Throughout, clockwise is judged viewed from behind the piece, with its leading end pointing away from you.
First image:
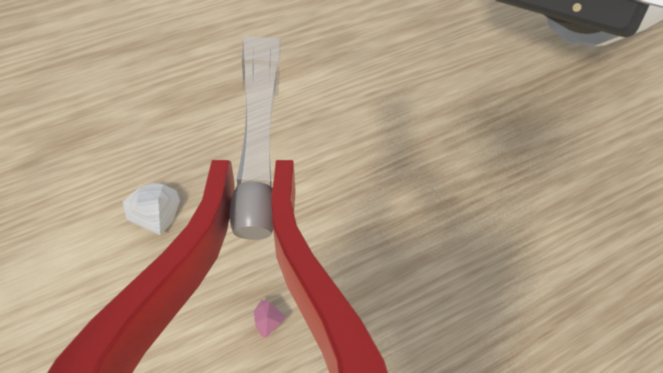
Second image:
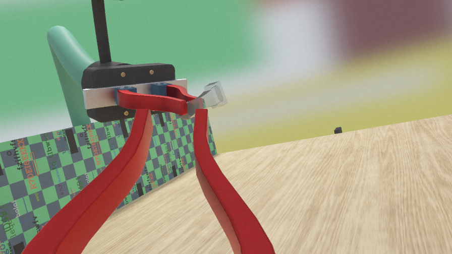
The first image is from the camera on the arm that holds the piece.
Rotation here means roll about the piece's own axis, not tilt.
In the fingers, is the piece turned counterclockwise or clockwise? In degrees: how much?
Clockwise, 6°

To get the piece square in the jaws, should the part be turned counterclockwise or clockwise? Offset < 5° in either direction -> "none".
Counterclockwise
